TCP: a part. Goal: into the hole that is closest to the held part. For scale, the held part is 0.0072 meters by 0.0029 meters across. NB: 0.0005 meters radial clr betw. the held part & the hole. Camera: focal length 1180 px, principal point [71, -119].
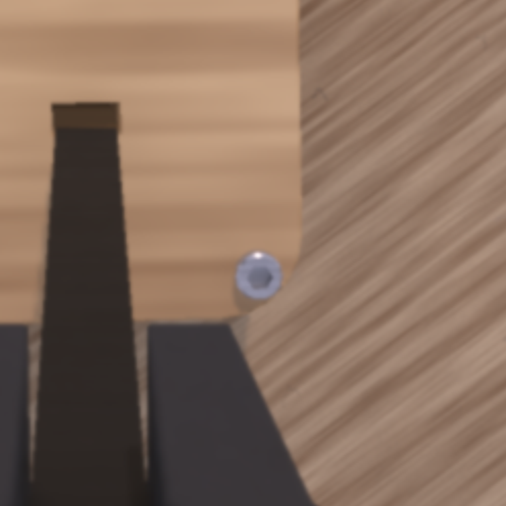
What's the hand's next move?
Swing the part's tail end 2° to the right and 9° toward the top of the picture, pivoting on its leading end. Shift the part 1.6 mm toward the top of the picture. Then slide it straight in.
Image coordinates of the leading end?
[86, 138]
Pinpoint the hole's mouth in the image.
[86, 118]
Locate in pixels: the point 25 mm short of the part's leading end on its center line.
[86, 232]
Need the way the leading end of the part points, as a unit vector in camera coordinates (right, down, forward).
[0.01, -0.15, 0.99]
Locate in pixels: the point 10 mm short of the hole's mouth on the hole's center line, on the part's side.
[89, 136]
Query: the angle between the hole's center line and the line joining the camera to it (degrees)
11°
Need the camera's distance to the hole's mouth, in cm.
14.3 cm
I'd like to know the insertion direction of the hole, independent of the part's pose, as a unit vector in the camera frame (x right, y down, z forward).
[-0.03, 0.00, 1.00]
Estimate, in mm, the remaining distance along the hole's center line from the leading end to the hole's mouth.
Hard to tell when looking along the axis: roughly 0 to 6 mm. A look from the side would help.
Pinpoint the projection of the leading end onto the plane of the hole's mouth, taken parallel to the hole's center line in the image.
[85, 132]
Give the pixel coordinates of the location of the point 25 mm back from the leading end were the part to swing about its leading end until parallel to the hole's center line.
[96, 194]
